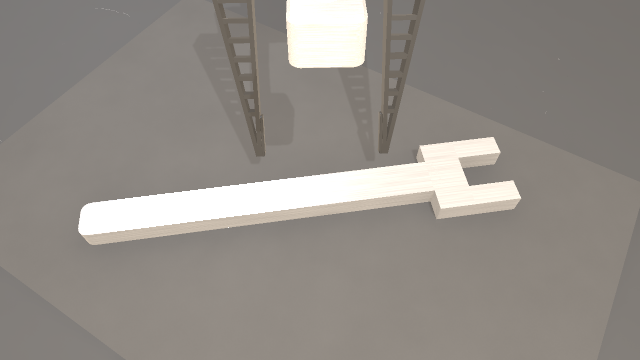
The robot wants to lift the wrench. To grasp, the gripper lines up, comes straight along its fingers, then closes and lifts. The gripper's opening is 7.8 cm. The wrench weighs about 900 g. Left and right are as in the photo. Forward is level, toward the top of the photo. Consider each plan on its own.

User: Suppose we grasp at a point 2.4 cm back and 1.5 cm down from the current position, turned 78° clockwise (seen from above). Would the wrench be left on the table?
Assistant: No

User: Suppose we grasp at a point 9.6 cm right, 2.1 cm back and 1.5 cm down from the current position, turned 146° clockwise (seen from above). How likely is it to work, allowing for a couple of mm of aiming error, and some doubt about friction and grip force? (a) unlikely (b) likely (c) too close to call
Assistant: c

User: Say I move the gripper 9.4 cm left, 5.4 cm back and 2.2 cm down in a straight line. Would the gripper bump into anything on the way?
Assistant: Yes

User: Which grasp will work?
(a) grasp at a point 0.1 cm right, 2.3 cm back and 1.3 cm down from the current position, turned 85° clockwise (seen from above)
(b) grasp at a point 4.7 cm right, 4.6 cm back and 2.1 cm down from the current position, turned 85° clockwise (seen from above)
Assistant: (a)

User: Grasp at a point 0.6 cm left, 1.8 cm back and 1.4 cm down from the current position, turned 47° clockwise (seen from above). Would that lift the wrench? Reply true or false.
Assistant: false

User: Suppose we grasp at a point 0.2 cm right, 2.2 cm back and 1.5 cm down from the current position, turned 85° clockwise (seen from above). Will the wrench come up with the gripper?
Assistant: Yes.

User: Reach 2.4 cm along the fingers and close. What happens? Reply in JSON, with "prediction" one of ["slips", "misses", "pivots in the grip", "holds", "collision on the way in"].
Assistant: {"prediction": "collision on the way in"}

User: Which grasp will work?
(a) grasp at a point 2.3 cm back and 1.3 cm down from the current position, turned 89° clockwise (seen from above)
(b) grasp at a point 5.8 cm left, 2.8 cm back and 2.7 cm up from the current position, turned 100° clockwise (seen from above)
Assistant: (a)

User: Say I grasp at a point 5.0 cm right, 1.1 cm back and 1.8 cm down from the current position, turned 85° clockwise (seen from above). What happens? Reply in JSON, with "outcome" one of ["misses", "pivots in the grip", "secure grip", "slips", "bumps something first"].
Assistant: {"outcome": "pivots in the grip"}

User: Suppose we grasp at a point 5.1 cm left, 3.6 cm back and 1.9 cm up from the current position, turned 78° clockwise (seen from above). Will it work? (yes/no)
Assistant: no

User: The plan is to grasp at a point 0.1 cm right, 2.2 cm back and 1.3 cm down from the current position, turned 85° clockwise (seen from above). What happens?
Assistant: It's held firmly, and lifts cleanly.

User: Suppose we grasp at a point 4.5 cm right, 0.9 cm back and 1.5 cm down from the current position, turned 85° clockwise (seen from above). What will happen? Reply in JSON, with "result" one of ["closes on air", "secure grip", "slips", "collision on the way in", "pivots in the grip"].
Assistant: {"result": "pivots in the grip"}

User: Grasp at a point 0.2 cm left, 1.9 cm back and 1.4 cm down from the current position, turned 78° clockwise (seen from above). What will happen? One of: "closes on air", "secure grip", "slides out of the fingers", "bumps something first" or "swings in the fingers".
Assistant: secure grip
